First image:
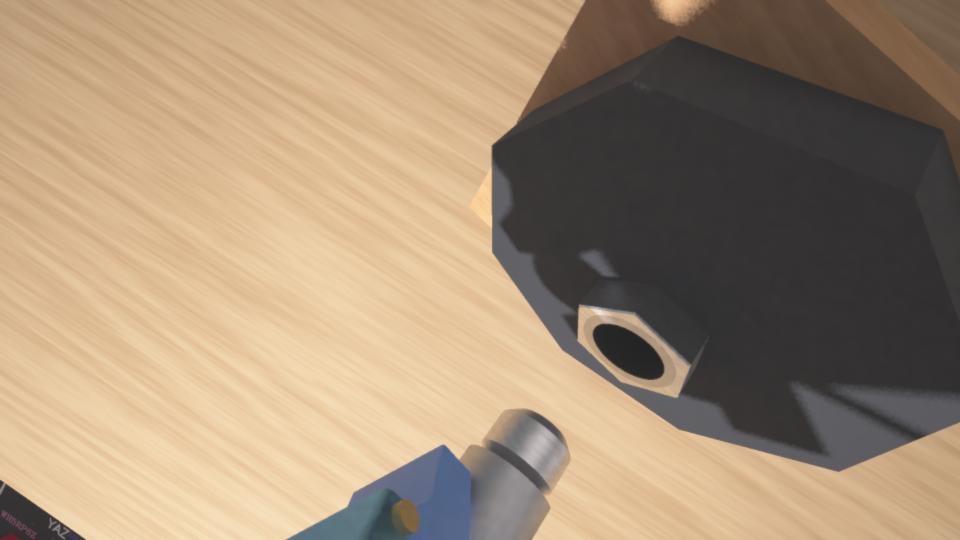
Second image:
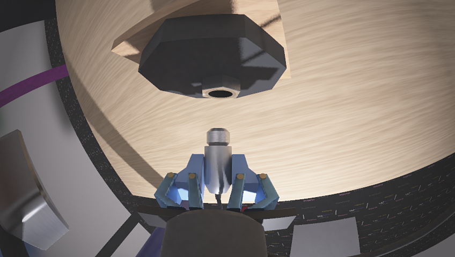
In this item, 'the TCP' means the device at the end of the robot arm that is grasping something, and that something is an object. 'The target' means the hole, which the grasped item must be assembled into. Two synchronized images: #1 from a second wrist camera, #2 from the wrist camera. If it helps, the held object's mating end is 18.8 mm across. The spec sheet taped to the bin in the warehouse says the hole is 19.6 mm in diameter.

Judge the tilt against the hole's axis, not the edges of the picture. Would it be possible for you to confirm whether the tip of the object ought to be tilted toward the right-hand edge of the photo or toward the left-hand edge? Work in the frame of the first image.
It ought to be tilted toward the right-hand edge.
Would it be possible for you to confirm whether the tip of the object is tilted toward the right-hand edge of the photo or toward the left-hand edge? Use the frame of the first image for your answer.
It is tilted toward the left-hand edge.
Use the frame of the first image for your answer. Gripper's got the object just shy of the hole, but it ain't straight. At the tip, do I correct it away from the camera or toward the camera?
Toward
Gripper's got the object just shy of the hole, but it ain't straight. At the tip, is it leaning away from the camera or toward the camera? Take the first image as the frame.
Away
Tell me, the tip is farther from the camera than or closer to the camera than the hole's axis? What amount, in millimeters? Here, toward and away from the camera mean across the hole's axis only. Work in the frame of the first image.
farther, 4 mm
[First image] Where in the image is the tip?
(541, 427)
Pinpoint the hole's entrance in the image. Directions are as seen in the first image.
(627, 351)
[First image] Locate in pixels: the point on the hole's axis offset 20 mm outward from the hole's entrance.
(583, 413)
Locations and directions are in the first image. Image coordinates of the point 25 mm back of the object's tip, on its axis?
(478, 521)
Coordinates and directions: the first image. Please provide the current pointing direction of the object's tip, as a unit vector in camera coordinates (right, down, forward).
[0.60, -0.65, 0.48]
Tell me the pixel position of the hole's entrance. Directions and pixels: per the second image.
(220, 94)
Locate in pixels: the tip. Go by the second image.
(218, 129)
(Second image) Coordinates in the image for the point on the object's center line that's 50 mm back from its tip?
(218, 191)
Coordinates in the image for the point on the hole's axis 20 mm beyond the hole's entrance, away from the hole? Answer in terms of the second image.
(220, 118)
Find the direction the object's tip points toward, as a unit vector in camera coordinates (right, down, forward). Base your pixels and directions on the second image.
[0.00, -0.99, 0.17]
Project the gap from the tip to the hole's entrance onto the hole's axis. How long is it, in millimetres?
27 mm
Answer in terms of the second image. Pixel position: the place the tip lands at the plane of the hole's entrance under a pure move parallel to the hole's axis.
(218, 96)
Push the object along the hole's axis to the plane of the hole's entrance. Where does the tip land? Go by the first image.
(603, 344)
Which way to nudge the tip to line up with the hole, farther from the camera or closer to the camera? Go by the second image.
closer
